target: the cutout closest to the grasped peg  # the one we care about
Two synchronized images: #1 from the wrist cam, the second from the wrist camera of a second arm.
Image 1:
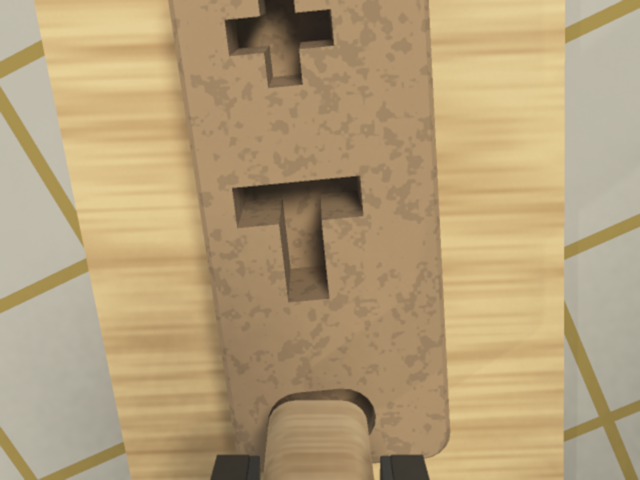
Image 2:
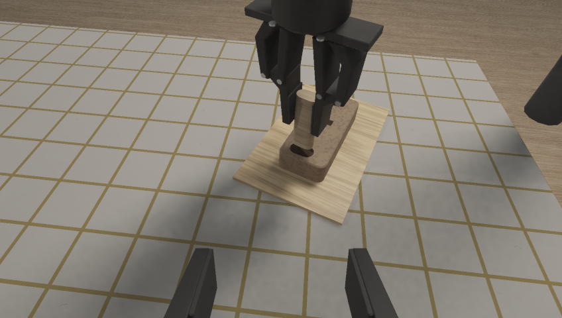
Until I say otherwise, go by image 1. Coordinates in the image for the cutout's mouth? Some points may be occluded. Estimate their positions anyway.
[322, 420]
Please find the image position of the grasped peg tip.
[317, 425]
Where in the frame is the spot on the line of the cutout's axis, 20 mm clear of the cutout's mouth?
[323, 475]
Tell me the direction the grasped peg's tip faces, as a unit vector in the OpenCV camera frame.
[-0.01, -0.31, 0.95]
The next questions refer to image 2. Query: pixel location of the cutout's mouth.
[301, 149]
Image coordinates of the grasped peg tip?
[302, 143]
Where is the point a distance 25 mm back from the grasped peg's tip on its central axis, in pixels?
[305, 123]
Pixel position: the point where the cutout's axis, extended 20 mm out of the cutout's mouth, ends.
[303, 134]
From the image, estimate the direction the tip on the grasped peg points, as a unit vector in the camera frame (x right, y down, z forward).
[-0.03, 0.67, 0.74]
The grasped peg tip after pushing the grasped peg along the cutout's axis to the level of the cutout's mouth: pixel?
[302, 147]
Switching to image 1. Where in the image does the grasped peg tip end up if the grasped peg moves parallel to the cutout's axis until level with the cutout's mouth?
[317, 409]
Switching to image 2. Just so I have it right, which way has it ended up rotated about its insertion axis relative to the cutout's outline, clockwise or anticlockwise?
Clockwise
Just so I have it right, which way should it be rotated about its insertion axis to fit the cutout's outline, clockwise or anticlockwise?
Anticlockwise
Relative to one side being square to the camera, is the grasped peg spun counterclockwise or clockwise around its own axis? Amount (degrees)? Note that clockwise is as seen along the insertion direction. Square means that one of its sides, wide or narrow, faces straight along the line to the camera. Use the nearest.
25 degrees clockwise
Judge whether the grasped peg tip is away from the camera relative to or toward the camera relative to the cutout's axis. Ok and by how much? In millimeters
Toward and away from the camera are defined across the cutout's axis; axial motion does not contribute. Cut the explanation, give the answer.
2.8 mm away
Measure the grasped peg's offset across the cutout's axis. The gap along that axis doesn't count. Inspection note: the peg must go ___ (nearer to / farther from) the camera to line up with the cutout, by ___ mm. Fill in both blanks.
Nearer to, 2.8 mm
